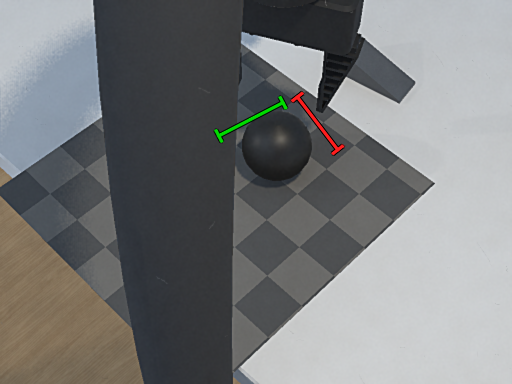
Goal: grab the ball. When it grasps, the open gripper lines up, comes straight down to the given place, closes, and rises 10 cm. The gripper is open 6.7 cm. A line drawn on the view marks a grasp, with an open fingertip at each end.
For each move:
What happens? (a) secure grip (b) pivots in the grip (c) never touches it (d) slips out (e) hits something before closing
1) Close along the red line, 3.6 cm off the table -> c
